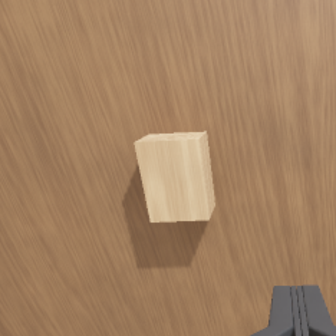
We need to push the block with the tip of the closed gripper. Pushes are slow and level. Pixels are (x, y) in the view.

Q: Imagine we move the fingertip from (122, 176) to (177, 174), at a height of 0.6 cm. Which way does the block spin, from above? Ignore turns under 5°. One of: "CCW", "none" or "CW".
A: none
